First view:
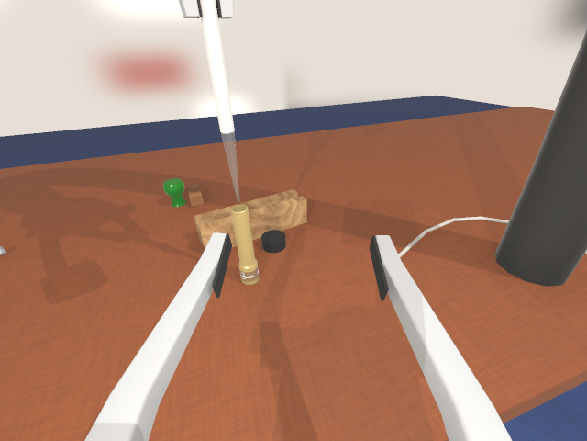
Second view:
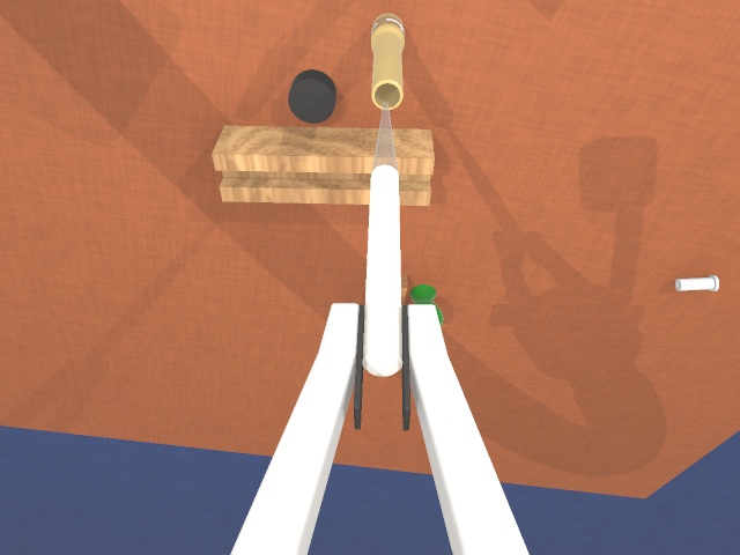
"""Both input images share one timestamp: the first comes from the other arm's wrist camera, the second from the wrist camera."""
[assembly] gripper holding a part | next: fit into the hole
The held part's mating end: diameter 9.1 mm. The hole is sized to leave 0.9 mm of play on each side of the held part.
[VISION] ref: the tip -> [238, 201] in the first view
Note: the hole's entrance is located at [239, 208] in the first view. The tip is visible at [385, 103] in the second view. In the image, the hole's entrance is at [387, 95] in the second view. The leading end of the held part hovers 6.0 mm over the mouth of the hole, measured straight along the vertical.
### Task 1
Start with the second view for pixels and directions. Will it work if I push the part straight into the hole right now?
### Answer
No. Move the part 0.6 mm to the right. Then slide it straight in.
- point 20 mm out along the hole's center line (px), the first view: [235, 185]
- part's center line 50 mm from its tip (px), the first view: [228, 136]
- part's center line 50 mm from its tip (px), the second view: [384, 170]
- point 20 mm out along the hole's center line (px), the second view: [387, 119]
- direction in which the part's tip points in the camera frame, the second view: [0.03, -0.70, 0.71]
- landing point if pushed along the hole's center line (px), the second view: [385, 96]
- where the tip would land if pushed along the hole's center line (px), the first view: [239, 208]
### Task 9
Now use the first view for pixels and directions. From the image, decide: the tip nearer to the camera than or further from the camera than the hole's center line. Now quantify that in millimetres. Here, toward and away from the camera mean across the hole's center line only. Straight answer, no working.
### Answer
further, 0.5 mm
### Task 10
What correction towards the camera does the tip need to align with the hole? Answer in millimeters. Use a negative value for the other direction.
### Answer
0.5
